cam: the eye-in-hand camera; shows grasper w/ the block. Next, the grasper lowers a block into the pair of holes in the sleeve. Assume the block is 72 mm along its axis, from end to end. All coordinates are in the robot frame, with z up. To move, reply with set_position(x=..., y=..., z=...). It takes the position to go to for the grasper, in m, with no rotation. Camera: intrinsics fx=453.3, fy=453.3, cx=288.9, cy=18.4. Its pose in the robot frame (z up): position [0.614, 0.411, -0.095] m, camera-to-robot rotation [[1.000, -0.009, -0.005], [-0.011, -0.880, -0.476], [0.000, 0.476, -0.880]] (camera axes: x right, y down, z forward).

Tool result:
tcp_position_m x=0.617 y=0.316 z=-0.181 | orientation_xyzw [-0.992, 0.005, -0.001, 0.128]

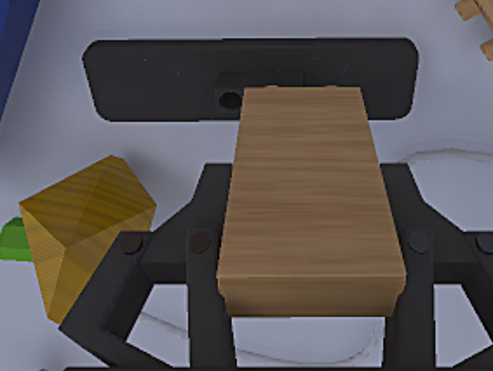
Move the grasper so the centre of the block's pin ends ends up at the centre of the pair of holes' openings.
set_position(x=0.602, y=0.312, z=-0.181)
